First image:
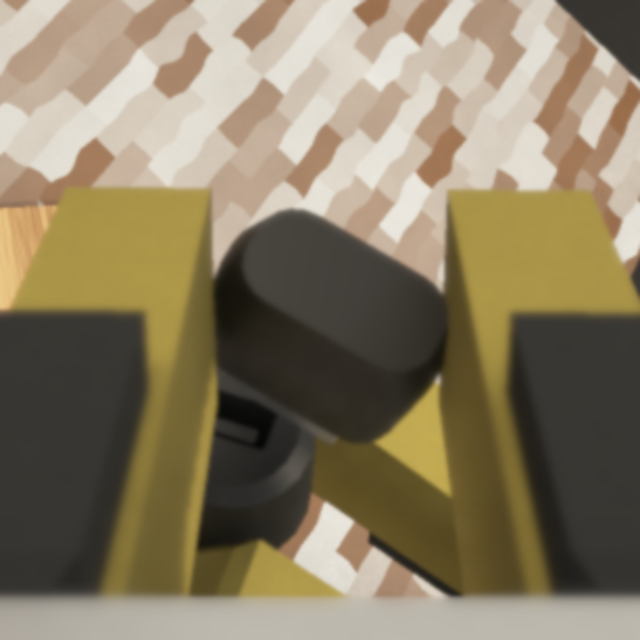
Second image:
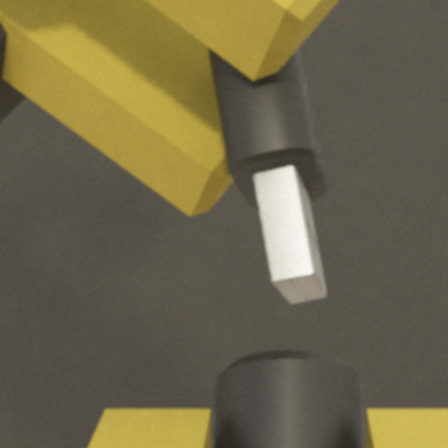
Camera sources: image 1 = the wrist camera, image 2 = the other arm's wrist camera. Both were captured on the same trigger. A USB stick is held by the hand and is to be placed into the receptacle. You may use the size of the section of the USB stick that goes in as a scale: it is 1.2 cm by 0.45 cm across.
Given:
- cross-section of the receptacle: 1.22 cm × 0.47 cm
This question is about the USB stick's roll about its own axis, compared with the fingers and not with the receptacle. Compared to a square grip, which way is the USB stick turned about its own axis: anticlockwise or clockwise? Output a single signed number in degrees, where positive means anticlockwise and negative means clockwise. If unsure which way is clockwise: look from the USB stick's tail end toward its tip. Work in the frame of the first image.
-29

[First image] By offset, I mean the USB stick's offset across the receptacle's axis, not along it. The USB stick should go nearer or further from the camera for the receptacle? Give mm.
Further, 1.9 mm.

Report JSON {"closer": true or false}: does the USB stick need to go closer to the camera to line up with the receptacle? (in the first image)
{"closer": false}

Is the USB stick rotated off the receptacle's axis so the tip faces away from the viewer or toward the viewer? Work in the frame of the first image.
Away

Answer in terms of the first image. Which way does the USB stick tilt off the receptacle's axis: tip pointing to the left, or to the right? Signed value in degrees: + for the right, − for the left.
-6

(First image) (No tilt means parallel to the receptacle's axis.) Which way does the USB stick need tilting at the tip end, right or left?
Right

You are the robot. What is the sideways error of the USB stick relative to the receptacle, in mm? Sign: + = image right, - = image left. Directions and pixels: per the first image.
+7.1 mm

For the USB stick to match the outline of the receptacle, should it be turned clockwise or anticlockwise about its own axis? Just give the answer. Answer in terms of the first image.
Anticlockwise
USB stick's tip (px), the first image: (287,392)
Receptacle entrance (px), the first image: (212,410)
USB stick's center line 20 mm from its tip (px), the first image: (320,333)
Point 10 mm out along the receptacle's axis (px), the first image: (209,363)
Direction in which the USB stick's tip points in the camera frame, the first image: [-0.18, 0.38, 0.91]
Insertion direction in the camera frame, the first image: [-0.06, 0.58, 0.81]
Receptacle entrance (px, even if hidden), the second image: (293,377)
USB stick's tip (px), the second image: (301,290)
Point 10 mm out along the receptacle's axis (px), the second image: (293,295)
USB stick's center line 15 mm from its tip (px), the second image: (277,159)
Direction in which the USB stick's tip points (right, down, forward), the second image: [0.17, 0.97, -0.15]
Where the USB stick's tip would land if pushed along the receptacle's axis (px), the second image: (301,355)
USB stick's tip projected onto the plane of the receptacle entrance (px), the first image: (286,426)
